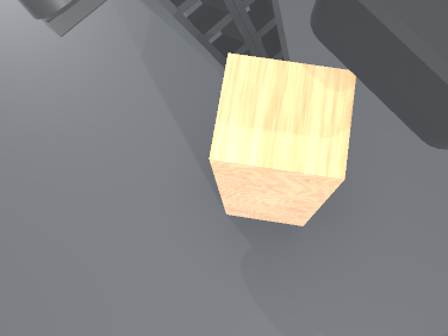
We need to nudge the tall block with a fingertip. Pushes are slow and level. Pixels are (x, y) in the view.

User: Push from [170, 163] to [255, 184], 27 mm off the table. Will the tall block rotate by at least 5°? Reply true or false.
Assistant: true
